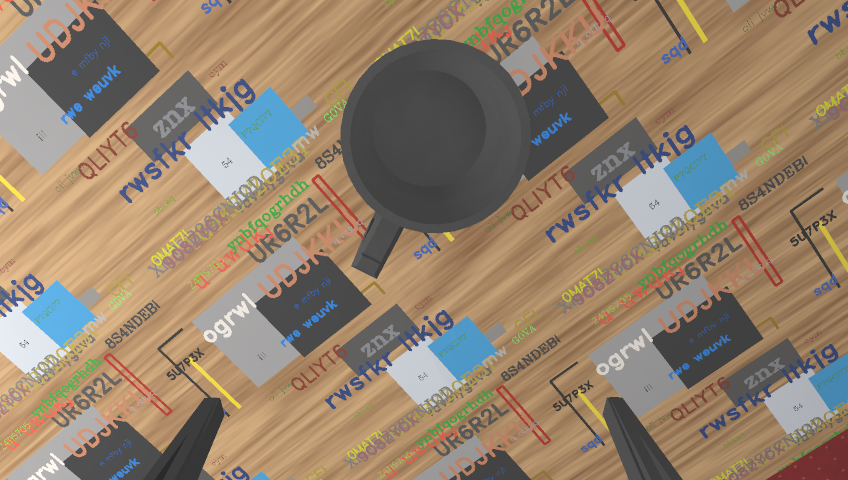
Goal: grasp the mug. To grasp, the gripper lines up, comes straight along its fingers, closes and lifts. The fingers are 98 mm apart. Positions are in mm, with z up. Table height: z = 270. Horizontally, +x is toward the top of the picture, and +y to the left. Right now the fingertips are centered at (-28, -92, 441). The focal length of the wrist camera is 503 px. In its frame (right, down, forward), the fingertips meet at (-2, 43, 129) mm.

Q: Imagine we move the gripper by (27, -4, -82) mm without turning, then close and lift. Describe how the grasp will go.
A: A finger catches its edge, and pushes it aside.
